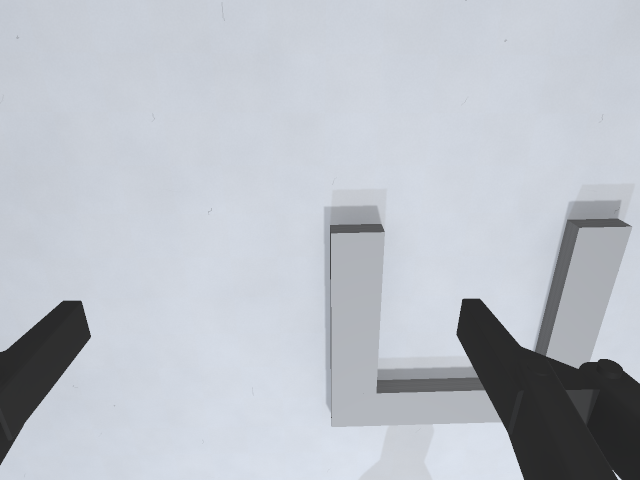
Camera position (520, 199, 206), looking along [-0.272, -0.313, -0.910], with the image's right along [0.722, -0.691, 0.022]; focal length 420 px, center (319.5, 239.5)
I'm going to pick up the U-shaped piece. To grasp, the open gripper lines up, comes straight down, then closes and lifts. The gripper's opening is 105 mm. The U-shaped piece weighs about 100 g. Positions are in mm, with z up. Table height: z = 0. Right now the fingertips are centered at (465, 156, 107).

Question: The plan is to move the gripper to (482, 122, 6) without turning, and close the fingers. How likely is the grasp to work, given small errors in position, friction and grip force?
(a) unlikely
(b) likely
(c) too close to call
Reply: c
